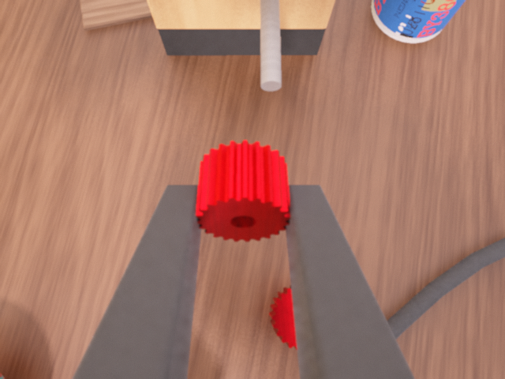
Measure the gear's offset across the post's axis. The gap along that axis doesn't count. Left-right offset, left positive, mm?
7 mm
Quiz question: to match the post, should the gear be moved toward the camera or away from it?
Away from it
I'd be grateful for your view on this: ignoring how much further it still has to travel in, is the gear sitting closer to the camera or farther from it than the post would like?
closer
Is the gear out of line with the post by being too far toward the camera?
Yes
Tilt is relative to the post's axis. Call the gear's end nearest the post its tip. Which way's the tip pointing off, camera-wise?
Away from the camera.
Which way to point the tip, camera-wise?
Toward the camera.
